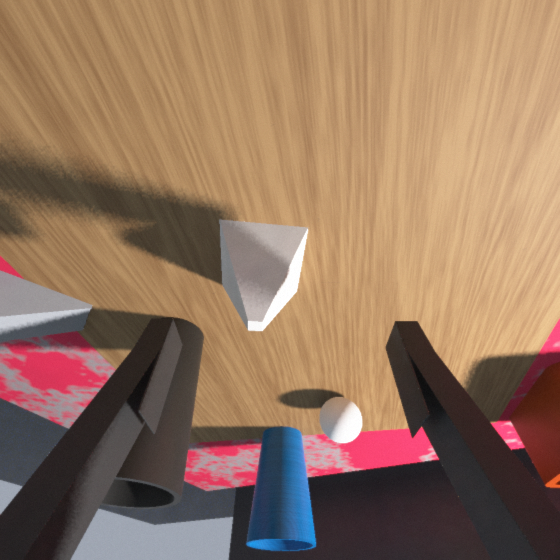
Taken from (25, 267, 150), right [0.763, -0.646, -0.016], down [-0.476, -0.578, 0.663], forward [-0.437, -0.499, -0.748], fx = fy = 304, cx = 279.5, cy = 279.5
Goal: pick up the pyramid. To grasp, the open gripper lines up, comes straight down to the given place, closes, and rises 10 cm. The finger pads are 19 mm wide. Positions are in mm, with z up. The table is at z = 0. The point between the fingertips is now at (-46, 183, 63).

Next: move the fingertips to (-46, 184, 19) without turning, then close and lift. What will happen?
It's held firmly, and lifts cleanly.

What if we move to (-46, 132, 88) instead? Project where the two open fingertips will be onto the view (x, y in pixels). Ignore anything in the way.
(251, 426) and (453, 429)

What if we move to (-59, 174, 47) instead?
(185, 327) and (367, 329)

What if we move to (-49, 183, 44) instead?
(183, 306) and (374, 308)

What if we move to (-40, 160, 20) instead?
(235, 291) and (398, 292)

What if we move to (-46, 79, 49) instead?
(312, 394) and (458, 396)

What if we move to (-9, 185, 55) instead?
(233, 281) and (463, 283)

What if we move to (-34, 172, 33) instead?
(223, 290) and (404, 292)

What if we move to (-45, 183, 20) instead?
(199, 271) and (371, 272)
